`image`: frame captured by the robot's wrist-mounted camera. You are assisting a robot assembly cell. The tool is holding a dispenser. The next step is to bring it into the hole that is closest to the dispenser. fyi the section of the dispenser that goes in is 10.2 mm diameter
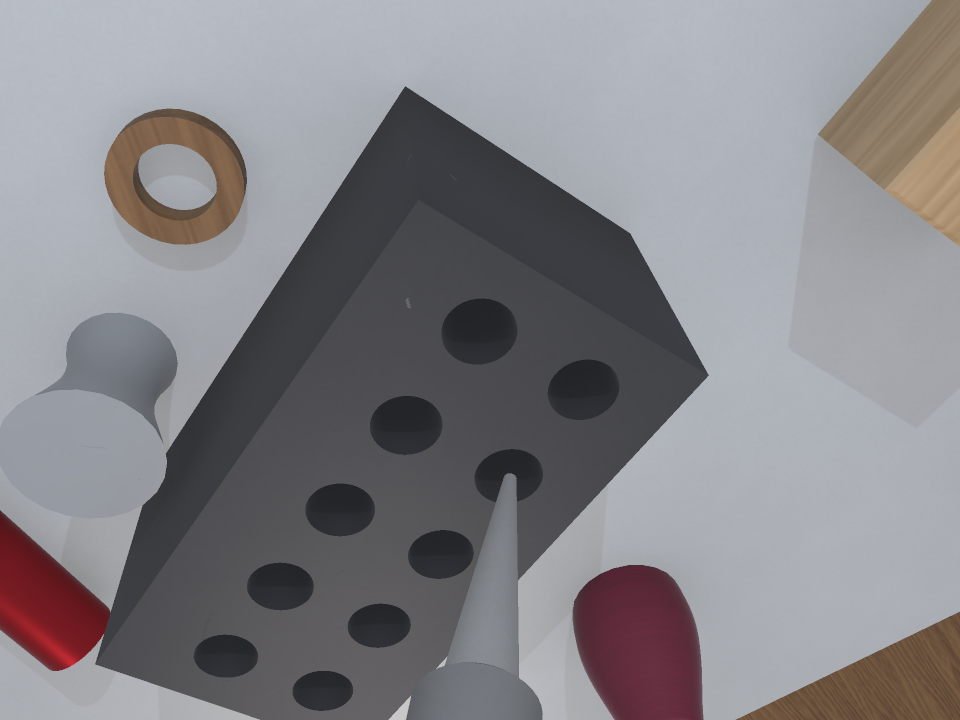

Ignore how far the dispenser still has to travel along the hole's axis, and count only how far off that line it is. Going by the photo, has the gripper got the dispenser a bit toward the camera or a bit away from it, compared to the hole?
A bit toward the camera, 1 mm.
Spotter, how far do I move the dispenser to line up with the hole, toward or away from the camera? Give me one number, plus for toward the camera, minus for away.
-1 mm
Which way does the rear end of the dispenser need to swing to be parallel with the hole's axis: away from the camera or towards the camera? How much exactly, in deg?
away, 4°
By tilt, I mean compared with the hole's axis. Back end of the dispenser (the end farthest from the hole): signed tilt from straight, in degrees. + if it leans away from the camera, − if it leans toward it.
-4°
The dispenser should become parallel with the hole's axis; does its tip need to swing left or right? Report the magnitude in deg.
left, 12°
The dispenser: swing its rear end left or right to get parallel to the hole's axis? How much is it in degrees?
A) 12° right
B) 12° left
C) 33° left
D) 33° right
A
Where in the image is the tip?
[510, 478]
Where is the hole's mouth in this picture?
[508, 476]
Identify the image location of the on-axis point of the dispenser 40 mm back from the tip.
[481, 674]
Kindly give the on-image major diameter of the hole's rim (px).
69 px
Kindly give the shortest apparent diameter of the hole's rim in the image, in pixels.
53 px
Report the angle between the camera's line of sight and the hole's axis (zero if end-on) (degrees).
40°
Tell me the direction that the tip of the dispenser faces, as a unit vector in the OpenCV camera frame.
[0.12, -0.50, 0.86]
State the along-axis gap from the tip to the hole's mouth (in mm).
2 mm
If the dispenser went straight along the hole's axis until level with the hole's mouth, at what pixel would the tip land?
[508, 471]
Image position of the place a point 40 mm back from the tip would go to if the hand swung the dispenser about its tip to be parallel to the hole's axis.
[550, 682]
